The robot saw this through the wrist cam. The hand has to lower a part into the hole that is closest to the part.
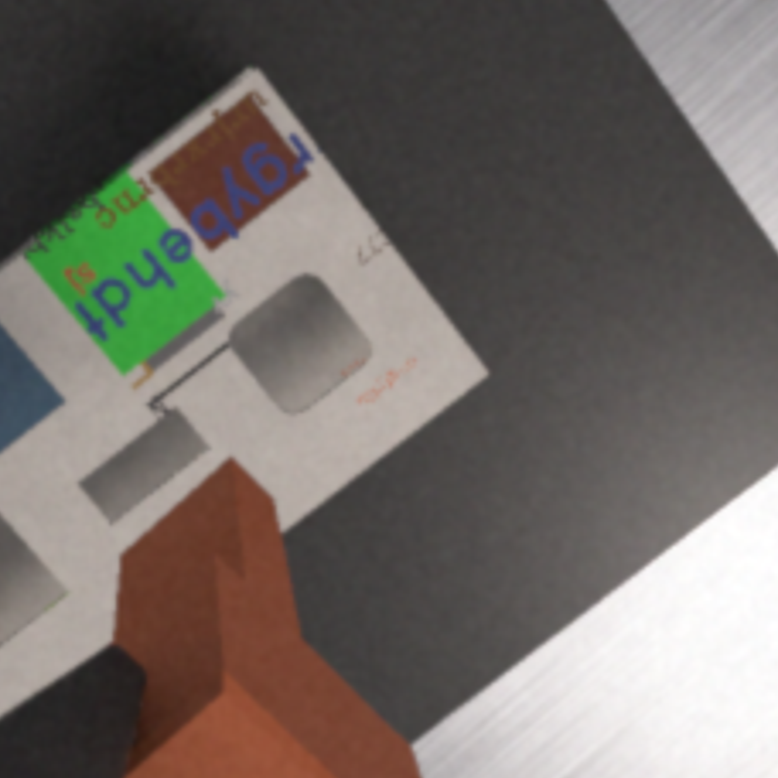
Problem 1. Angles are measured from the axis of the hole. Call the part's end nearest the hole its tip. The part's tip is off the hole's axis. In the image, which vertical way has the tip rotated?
Up
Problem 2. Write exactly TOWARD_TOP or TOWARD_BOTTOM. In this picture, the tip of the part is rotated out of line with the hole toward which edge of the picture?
TOWARD_TOP
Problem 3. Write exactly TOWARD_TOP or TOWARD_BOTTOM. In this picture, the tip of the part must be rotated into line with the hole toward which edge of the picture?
TOWARD_BOTTOM
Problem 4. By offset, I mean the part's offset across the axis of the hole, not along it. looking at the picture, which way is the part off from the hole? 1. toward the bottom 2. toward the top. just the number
2
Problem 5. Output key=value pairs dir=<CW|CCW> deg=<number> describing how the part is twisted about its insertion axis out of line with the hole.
dir=CCW deg=5
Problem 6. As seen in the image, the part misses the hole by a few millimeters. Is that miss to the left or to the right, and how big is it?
To the right, 8.1 mm
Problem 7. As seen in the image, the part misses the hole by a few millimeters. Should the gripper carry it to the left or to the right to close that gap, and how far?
To the left, 8.1 mm
